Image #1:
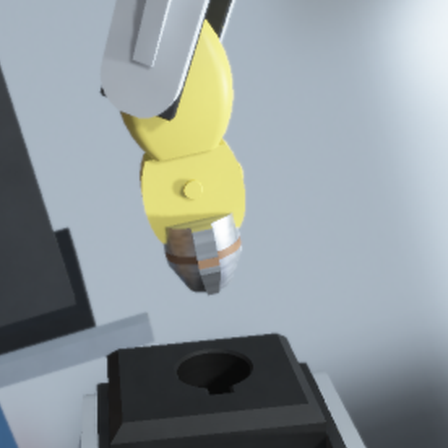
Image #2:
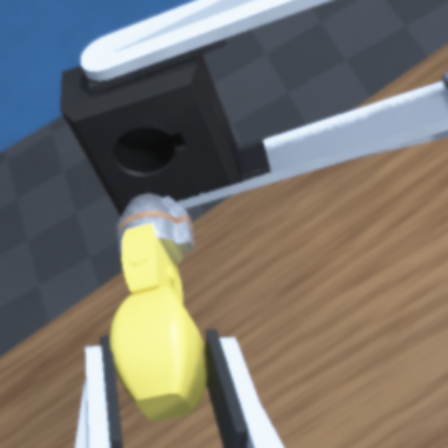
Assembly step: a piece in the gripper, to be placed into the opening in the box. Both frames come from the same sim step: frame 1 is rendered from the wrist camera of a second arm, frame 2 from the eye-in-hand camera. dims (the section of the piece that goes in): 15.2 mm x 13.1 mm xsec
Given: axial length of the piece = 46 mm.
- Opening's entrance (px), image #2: (144, 152)
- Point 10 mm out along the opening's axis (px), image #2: (146, 183)
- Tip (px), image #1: (209, 282)
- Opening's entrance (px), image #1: (213, 367)
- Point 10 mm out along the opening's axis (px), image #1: (210, 318)
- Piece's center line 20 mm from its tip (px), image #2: (153, 285)
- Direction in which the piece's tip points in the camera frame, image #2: [-0.04, -0.82, 0.56]
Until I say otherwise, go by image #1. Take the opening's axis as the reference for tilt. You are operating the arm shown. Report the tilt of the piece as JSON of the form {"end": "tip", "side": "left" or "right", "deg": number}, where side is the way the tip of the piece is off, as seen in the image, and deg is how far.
{"end": "tip", "side": "right", "deg": 7.2}
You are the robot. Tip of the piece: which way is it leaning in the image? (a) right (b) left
a
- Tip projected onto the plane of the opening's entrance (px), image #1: (214, 367)
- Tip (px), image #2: (147, 205)
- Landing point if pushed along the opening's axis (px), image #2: (144, 151)
